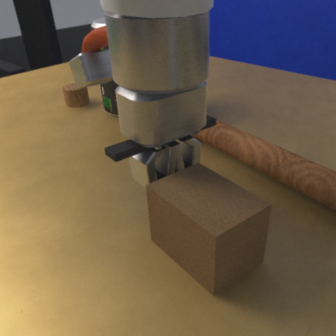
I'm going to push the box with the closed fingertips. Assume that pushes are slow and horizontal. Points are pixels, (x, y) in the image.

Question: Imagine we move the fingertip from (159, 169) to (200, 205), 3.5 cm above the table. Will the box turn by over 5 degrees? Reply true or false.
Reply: false
